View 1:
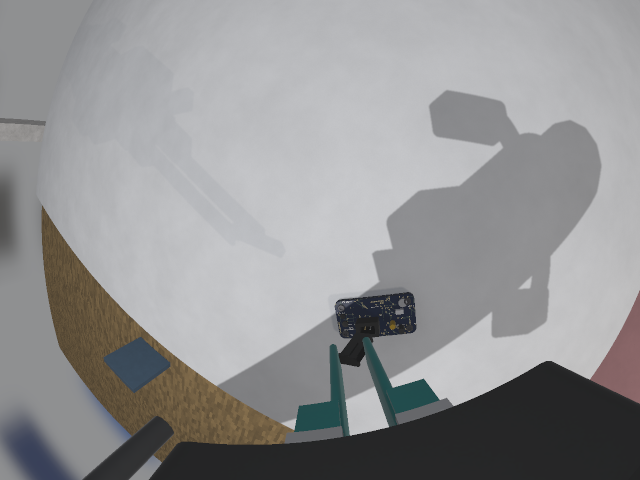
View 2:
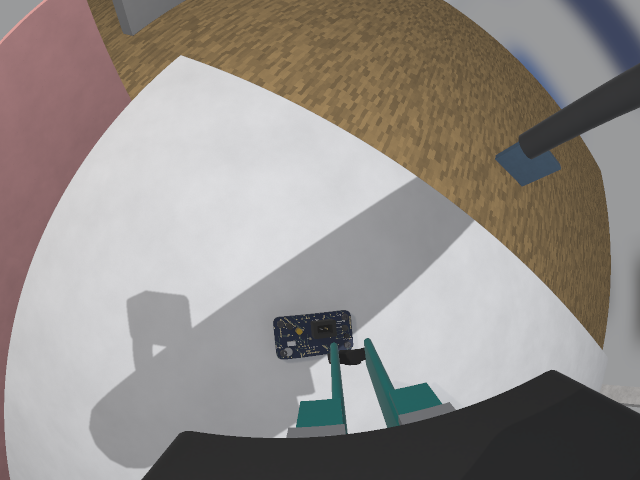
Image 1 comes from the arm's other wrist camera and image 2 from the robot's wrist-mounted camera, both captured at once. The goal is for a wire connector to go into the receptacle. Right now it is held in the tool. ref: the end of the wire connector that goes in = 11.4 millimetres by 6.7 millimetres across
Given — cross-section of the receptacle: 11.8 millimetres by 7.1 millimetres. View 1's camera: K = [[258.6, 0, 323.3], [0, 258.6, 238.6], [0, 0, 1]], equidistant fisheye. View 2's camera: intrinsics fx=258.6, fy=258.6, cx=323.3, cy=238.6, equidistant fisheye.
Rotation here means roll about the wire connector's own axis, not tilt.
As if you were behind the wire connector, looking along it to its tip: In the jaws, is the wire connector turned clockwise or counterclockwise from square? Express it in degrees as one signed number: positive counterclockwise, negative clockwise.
+7
